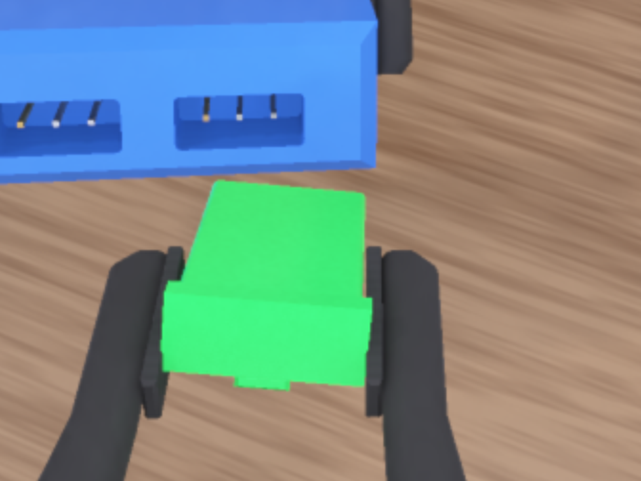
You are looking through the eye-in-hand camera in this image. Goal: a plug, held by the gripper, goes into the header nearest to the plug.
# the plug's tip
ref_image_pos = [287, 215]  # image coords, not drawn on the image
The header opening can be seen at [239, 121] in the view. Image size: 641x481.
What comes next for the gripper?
Tilt the plug's tail end 6° right and 2° to the far side, pivoting on its tip. Twist it 5° counterclockwise, as seen from its tail end. Shift the plug 5 mm left. Then push it straight in.
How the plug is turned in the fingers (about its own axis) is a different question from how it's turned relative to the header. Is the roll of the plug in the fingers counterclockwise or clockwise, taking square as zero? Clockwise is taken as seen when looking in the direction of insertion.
Clockwise
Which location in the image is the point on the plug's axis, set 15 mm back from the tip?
[274, 286]
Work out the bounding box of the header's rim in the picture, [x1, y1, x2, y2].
[172, 92, 304, 150]
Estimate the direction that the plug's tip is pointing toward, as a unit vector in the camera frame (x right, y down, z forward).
[-0.02, -0.25, 0.97]
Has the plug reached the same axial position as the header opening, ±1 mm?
No
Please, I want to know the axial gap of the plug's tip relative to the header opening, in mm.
26
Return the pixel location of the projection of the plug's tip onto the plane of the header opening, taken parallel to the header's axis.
[280, 120]
